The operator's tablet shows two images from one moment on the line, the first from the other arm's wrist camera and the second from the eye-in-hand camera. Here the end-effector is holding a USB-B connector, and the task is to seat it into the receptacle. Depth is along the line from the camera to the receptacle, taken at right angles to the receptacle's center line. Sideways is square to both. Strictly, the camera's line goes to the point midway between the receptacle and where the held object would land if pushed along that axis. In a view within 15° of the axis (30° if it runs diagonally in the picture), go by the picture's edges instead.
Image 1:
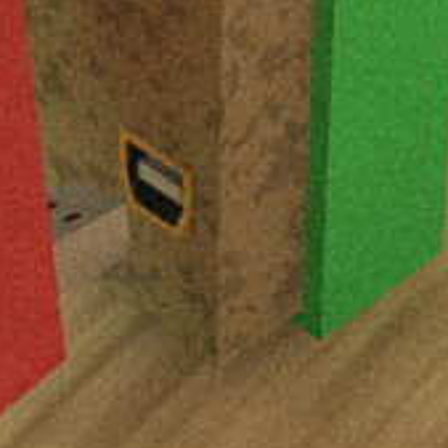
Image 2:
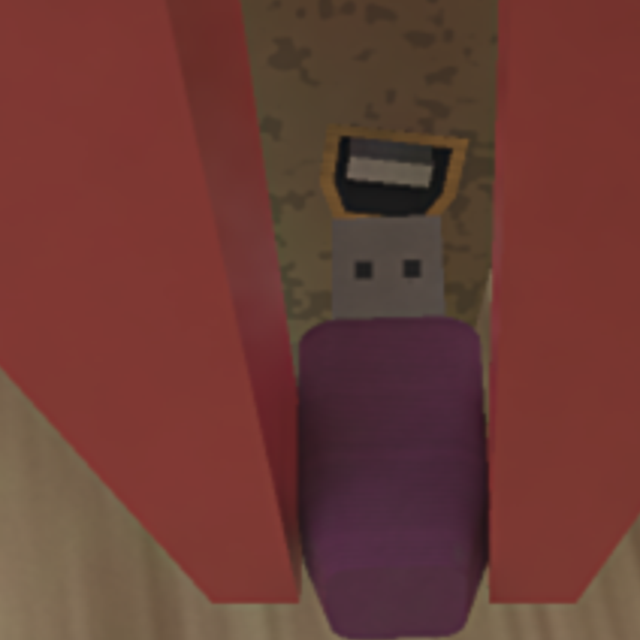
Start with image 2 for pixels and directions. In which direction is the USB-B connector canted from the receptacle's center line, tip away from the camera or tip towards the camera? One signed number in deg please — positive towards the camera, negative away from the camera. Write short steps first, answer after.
Tip at (388, 252)
30 mm back along its center line: (396, 567)
If it were straight, that would be at (390, 585)
The difference has a component of 16.6 px towards the camera
At about 8.2 px/mm, that's 16.6 / 8.2 = 2.0 mm
Its rear end leans asin(2.0 / 30) = 4° that way, so its tip points away from the camera
Final answer: -4
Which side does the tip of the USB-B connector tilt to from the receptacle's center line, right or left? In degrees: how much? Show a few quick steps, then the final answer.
Tip at (388, 252)
30 mm back along its center line: (396, 567)
If it were straight, that would be at (390, 585)
The difference has a component of 5.3 px right
At about 14.82 px/mm, that's 5.3 / 14.82 = 0.4 mm
Its rear end leans asin(0.4 / 30) = 1° that way, so its tip points left
Final answer: 1° left
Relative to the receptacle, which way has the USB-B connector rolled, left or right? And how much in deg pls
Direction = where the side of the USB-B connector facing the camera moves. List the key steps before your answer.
Across its tip, its midline runs from (335, 253) to (441, 250)
Matched to the receptacle, that would run from (335, 246) to (440, 257)
So it's rolled about 10° left
Final answer: 10° left
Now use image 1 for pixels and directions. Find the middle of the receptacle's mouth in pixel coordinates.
(155, 186)
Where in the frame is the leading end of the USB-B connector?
(104, 219)
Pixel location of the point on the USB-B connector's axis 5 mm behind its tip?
(68, 239)
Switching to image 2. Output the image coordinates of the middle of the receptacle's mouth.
(389, 179)
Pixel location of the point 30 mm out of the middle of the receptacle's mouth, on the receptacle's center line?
(392, 496)
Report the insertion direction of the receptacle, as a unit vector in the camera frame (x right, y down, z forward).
[-0.03, -0.88, 0.48]
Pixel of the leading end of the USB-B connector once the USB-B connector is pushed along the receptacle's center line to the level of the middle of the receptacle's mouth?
(387, 181)
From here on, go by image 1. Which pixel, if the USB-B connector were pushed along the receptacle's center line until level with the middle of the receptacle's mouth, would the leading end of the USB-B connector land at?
(154, 187)
